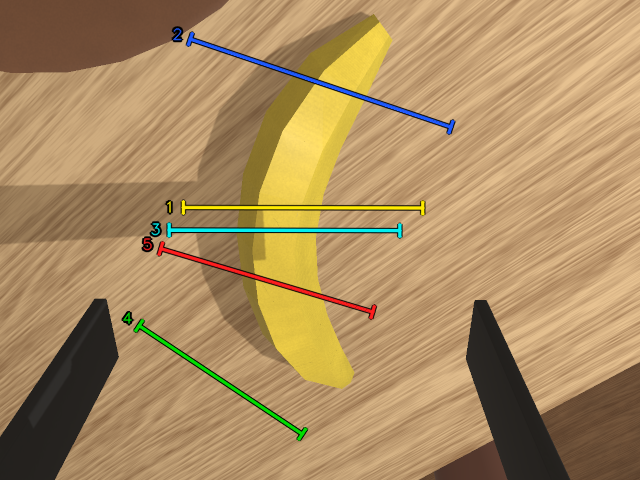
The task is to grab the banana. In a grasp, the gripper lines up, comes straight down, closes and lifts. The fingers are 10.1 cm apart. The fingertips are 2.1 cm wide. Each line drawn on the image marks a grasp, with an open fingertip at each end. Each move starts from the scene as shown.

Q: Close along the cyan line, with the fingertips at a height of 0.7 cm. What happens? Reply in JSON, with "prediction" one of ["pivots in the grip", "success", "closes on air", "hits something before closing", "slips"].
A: {"prediction": "success"}

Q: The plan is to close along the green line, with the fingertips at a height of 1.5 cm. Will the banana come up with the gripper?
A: No
